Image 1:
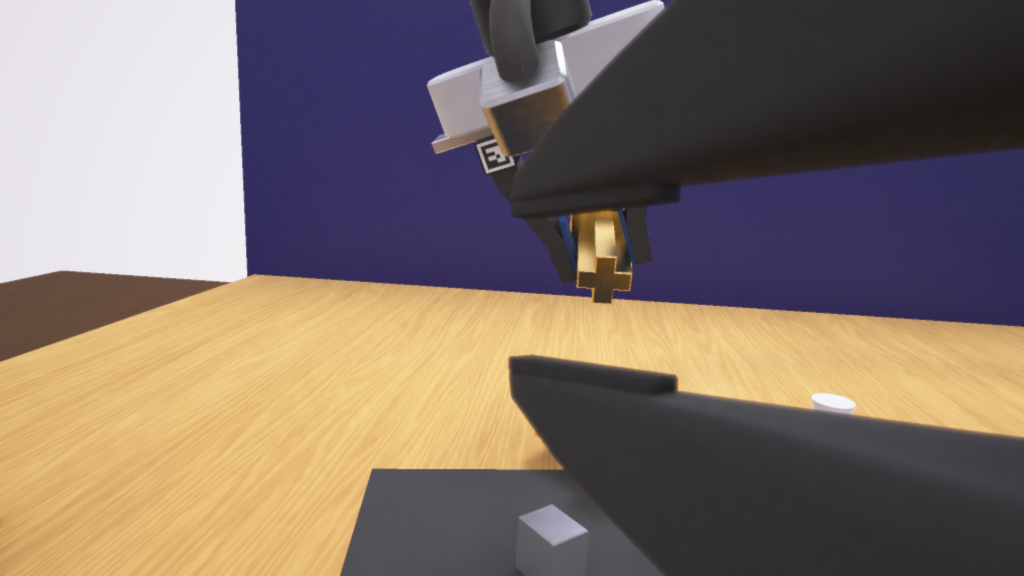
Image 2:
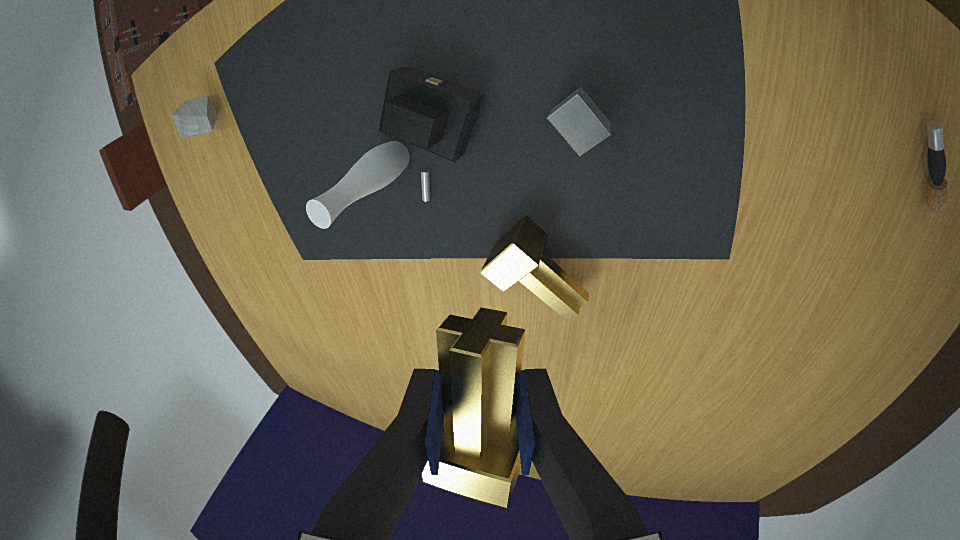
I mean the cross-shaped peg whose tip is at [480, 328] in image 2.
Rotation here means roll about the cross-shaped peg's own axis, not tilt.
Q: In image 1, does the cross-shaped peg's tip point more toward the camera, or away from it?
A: Toward
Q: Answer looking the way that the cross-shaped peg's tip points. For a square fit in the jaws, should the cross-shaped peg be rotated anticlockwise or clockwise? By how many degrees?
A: 20° clockwise
